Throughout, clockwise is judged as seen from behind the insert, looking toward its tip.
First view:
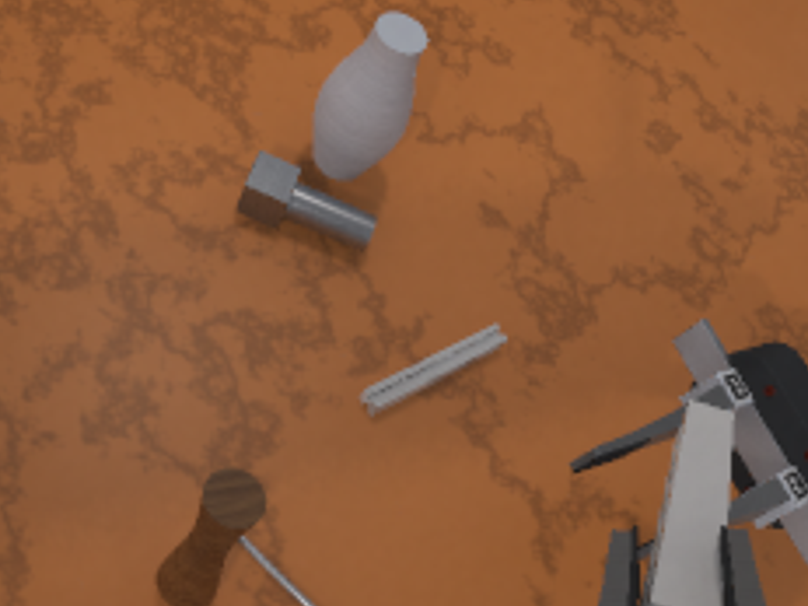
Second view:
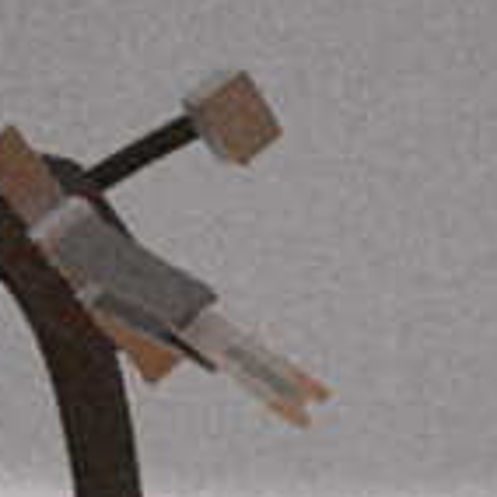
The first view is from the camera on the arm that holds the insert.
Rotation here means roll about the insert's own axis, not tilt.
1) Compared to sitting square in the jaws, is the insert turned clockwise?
yes

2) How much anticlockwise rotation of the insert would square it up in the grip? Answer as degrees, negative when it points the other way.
+18
